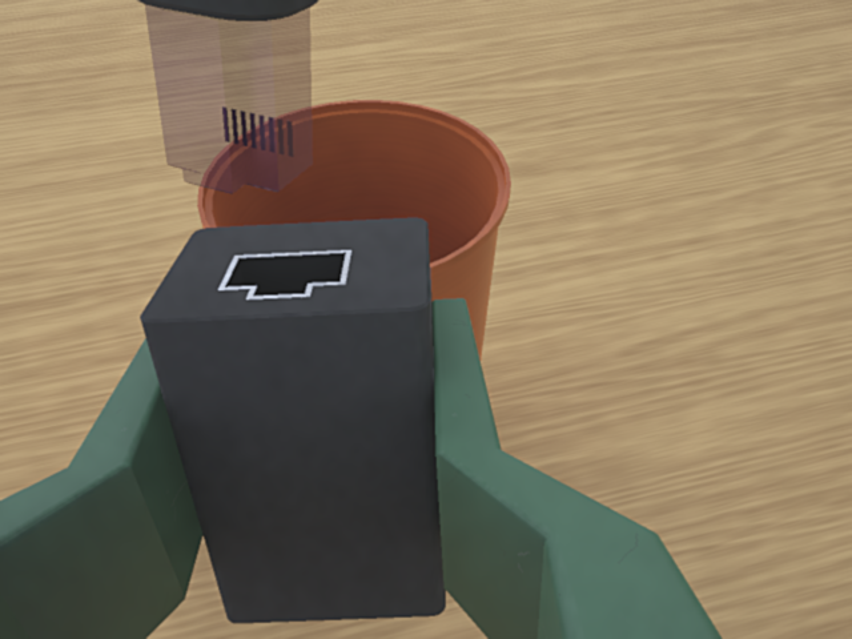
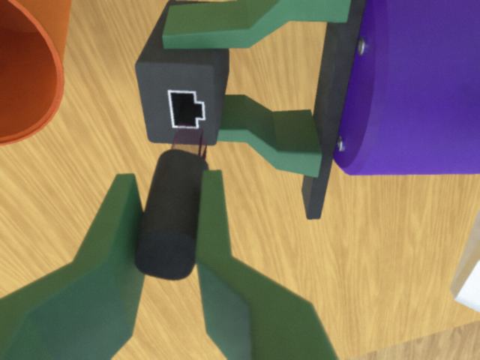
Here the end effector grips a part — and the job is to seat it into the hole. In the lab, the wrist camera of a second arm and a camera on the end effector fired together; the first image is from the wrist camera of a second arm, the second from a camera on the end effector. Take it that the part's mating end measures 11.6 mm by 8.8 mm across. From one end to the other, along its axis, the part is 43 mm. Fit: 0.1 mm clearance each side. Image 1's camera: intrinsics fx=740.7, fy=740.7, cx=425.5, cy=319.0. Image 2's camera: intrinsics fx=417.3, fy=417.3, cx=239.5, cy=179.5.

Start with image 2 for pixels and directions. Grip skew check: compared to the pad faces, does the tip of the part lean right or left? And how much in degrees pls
0°
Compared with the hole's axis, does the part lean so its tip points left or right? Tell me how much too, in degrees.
Left, 3°
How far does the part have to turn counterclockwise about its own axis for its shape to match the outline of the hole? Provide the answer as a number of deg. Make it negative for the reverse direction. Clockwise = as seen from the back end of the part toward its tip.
20
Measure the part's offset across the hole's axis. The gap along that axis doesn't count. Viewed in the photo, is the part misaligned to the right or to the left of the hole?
Right
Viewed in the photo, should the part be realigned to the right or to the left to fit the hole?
Left
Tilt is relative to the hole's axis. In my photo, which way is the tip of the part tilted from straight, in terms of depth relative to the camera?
Away from the camera
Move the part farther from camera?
No
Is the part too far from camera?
Yes
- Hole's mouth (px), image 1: [287, 269]
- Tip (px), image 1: [241, 166]
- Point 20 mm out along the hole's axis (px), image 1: [255, 75]
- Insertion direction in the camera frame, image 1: [0.05, 0.86, 0.51]
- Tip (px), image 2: [185, 142]
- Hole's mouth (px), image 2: [183, 110]
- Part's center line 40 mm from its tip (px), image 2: [168, 247]
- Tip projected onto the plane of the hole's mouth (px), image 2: [192, 116]
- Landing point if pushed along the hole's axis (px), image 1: [262, 281]
